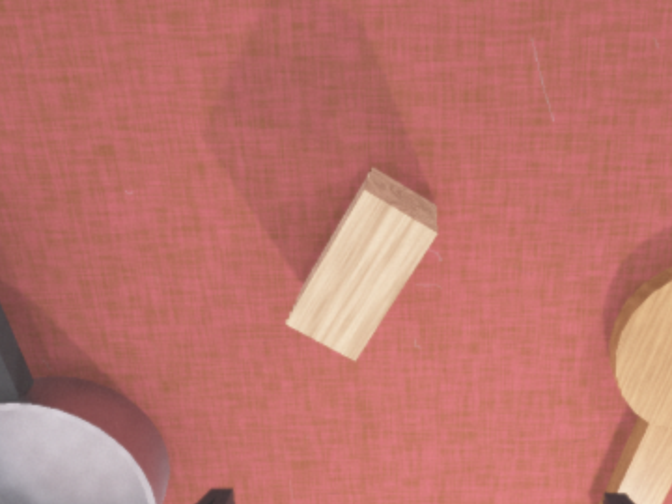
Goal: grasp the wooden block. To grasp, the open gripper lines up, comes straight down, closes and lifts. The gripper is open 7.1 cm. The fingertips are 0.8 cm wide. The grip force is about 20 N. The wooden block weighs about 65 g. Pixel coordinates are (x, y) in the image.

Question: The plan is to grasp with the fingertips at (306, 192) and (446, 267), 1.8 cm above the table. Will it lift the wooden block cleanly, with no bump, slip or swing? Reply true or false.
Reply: true
